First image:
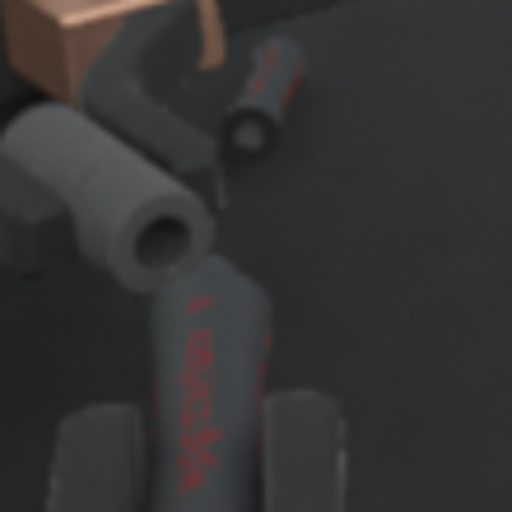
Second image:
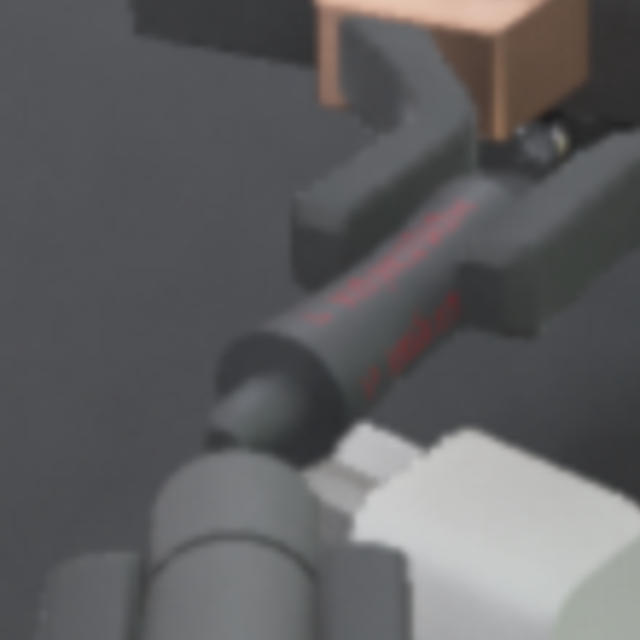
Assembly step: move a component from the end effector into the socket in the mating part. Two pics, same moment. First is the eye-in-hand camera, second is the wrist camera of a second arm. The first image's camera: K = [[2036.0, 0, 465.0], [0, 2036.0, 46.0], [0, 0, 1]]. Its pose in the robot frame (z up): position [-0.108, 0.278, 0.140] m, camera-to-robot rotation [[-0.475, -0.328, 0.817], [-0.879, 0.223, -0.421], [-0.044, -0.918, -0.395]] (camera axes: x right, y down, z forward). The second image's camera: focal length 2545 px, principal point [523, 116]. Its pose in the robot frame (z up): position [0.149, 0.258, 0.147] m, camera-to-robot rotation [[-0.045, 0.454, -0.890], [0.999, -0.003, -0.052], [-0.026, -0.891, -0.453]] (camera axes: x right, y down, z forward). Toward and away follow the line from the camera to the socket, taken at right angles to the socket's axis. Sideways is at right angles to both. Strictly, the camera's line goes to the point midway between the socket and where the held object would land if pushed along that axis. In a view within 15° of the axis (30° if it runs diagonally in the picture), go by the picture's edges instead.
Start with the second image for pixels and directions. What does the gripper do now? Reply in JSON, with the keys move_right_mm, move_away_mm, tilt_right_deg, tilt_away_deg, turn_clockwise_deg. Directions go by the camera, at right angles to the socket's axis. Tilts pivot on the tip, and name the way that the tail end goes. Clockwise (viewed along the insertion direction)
{"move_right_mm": 1.1, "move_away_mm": -0.2, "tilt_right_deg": -30, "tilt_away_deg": -5, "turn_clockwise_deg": 0}
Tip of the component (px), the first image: [213, 269]
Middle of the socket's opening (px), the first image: [163, 245]
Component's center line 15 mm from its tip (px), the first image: [208, 391]
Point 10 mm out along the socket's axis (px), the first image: [222, 290]
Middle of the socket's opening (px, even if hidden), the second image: [238, 514]
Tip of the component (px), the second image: [223, 447]
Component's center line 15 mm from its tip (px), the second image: [349, 345]
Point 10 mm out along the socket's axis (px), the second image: [243, 411]
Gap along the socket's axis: 6.5 mm
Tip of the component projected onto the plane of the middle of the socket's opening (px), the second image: [218, 515]
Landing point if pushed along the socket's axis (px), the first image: [175, 241]
